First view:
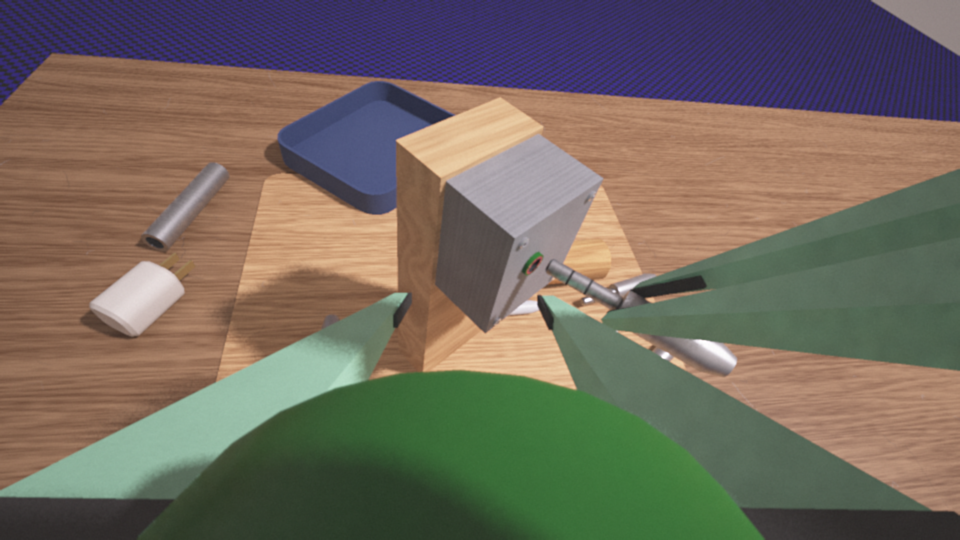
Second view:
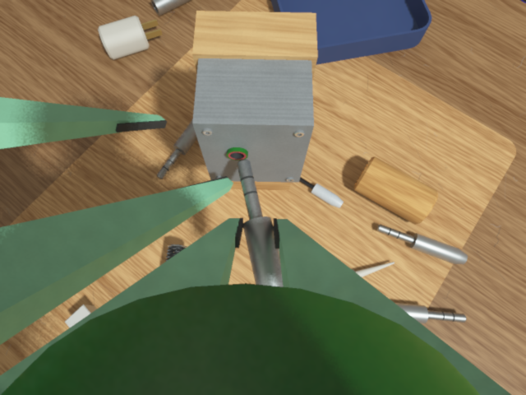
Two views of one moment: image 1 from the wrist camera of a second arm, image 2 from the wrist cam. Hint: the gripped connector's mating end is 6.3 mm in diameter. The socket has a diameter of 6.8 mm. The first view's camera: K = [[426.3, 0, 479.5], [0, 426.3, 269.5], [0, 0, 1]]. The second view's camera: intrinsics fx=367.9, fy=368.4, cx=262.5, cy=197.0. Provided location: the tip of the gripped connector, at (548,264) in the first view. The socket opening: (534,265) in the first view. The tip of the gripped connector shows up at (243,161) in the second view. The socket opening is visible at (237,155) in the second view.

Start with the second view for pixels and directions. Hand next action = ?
Swing the gripped connector's rear end 14 deg left, pivoting on its tip. Move the gripped connector 2.9 mm left and 2.0 mm away from the camera. Then slide it straight in.
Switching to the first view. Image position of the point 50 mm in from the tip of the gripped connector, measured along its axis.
(671,334)
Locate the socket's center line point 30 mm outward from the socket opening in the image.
(596,317)
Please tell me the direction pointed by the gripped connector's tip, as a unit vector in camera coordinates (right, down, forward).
[-0.84, -0.50, 0.23]
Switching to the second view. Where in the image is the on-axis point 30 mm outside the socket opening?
(234,216)
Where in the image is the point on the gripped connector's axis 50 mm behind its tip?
(267,266)
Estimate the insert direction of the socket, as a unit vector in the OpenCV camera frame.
[0.01, -0.94, 0.34]
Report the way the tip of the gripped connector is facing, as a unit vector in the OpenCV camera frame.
[-0.22, -0.92, 0.32]
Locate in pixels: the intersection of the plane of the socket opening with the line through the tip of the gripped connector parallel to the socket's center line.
(243,154)
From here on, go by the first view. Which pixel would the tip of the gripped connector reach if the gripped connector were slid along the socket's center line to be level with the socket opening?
(540,258)
